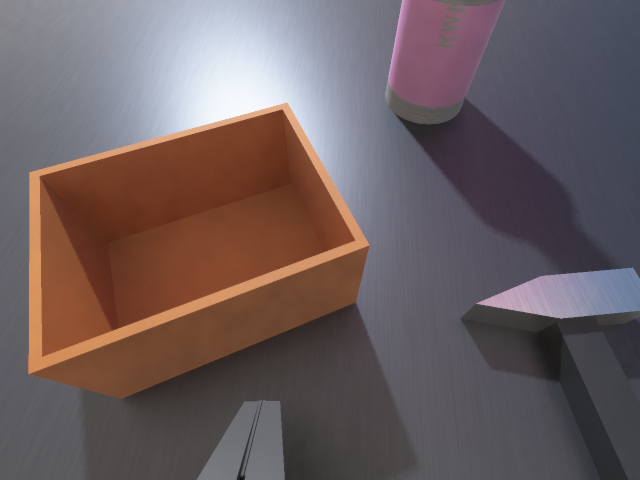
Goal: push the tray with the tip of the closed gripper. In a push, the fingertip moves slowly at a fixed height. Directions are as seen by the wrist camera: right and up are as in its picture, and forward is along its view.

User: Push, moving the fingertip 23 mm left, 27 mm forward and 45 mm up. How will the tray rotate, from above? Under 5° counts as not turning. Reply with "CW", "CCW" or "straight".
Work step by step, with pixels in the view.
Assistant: The push goes from [263, 413] to [221, 280].
In the view, it goes mostly up.
The center of mass is at [211, 249]. Projected to the push's height, it's at [205, 239].
The push's line passes through the center of mass.
Pushing up, through the center of mass, slides it with almost no turn.
Answer: straight
